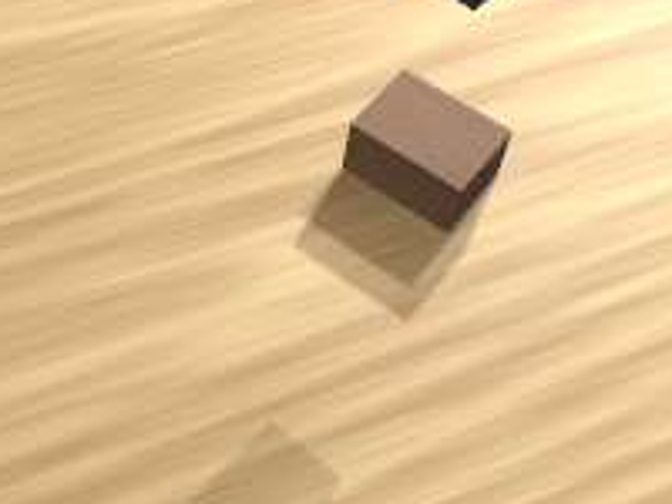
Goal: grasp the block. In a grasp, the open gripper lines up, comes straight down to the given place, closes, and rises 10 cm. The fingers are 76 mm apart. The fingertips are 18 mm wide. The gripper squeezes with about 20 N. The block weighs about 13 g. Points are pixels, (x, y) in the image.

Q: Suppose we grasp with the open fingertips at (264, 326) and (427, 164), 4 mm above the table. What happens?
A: A finger hits the block on the way in.
